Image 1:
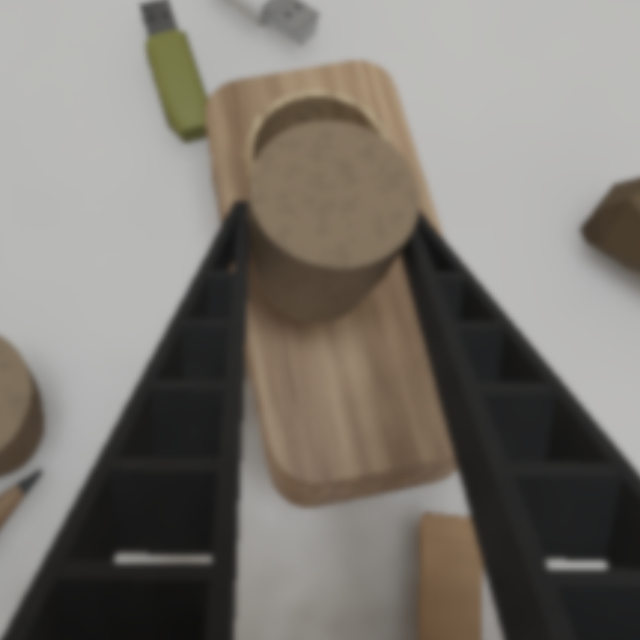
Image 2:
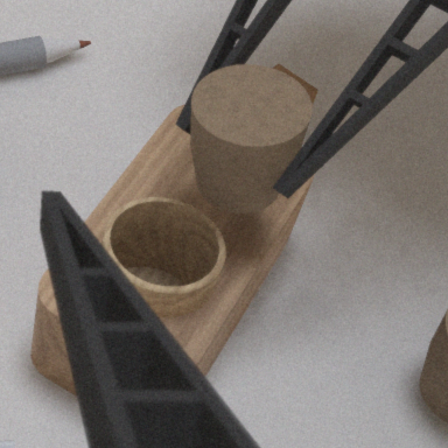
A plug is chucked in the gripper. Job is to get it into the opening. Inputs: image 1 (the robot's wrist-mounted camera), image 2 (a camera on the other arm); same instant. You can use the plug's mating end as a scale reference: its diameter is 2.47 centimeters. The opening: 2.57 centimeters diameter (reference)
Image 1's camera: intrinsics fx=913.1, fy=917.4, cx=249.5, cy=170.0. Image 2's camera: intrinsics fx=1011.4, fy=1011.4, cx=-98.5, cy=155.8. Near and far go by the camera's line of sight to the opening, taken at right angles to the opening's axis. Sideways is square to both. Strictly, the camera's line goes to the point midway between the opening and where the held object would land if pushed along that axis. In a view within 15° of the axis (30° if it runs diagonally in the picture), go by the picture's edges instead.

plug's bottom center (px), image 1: [313, 271]
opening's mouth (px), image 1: [318, 151]
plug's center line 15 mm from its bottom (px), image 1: [324, 230]
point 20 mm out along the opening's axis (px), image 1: [324, 95]
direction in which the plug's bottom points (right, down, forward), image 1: [-0.06, 0.54, 0.84]
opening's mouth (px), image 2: [164, 242]
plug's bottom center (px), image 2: [237, 182]
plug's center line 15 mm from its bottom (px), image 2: [244, 141]
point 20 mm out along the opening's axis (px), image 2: [178, 188]
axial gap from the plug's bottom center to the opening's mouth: 2.8 mm
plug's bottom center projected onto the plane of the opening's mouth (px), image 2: [235, 189]
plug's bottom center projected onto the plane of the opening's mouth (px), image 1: [312, 276]

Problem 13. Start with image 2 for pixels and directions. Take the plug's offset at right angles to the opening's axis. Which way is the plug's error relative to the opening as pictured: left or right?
Right

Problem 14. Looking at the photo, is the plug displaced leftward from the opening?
No

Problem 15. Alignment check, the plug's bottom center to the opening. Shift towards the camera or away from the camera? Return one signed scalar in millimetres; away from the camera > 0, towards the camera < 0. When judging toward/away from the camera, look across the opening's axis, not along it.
-22.8

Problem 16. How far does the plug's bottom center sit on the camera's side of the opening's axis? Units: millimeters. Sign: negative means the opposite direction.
-22.8

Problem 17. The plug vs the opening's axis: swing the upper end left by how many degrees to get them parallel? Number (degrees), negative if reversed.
-5.4

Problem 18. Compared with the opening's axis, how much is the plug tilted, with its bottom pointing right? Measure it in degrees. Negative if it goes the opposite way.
5.4

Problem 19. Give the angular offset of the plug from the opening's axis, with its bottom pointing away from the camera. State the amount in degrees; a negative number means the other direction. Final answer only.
2.4

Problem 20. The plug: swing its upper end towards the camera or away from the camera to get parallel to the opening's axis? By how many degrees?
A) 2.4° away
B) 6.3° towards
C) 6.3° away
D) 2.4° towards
A
